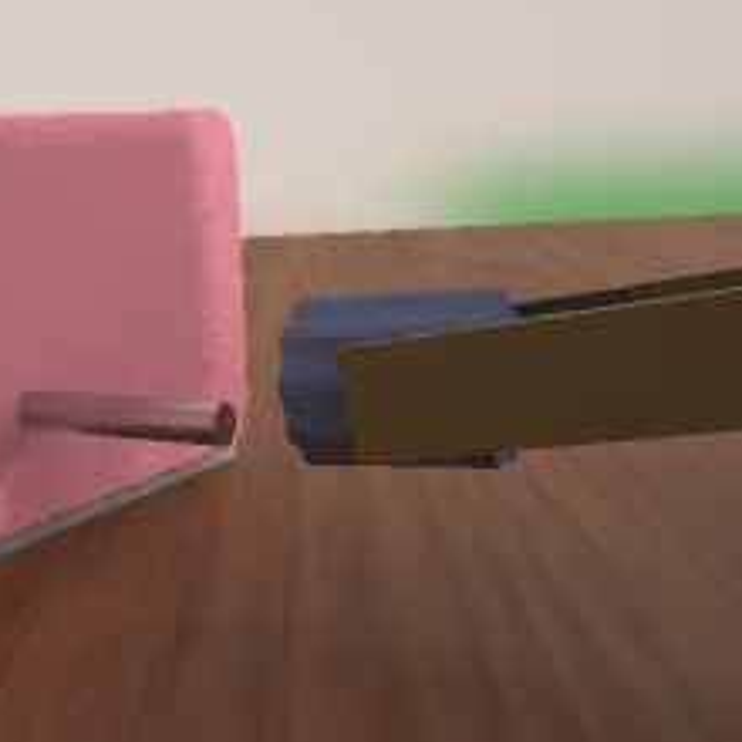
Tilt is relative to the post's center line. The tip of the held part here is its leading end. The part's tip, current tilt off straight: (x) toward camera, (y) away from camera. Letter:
x
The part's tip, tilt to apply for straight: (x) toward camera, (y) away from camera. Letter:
y
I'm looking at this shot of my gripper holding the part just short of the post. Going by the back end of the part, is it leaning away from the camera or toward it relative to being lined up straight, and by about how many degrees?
Away from the camera, 3°
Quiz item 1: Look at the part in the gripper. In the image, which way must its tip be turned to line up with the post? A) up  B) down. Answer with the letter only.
A
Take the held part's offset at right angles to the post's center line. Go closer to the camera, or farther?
Farther.
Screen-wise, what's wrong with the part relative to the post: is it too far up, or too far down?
It's too far up on the screen.
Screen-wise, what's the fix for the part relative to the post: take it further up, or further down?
Take it further down on the screen.
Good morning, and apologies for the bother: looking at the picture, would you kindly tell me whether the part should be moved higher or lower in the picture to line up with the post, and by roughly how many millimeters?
Lower, by 6.4 mm
